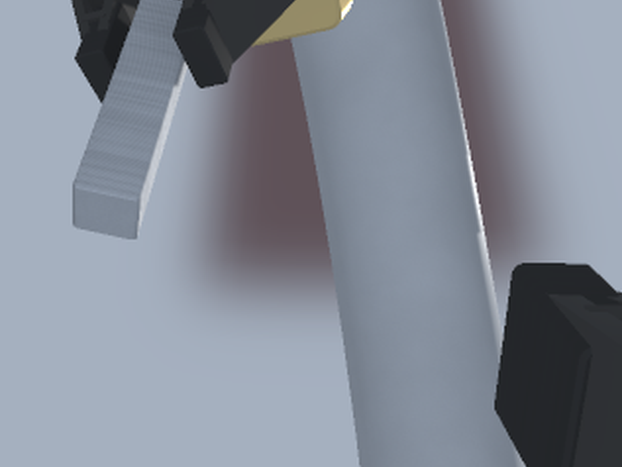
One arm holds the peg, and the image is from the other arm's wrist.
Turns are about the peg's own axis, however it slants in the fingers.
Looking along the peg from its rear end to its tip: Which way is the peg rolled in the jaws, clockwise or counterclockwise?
Counterclockwise
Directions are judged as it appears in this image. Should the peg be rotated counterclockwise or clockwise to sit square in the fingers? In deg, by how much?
Counterclockwise, 29 deg
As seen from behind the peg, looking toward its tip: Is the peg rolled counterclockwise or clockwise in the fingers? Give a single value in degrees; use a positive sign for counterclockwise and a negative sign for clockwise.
+29
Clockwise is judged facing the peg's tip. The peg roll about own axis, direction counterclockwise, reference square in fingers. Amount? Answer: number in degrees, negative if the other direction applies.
-29
